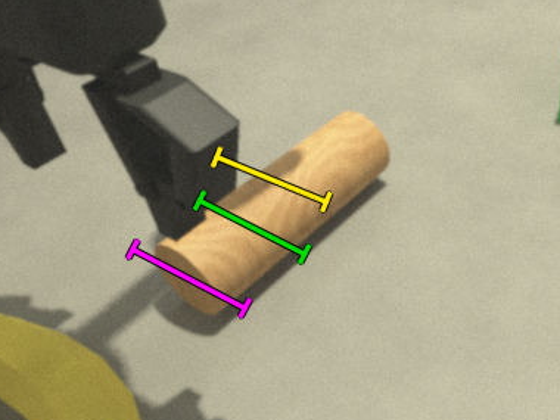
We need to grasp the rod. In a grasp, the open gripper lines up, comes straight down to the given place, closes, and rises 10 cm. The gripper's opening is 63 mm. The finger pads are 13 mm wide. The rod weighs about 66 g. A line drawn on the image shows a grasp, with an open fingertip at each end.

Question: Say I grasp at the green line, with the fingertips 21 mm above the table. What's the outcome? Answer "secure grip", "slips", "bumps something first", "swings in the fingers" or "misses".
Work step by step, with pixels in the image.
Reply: Open fingertips: (199, 200) and (304, 254)
Way in: clear.
The fingers overlap it by 14 mm from their tips.
Width at the pads: 33 mm
Once gripped, the pads press on it about 15° from head-on.
Weight: about 66 g
Center of mass: (284, 204), 22 mm horizontally from the middle of where it's gripped
The pads can hold that.
Answer: secure grip
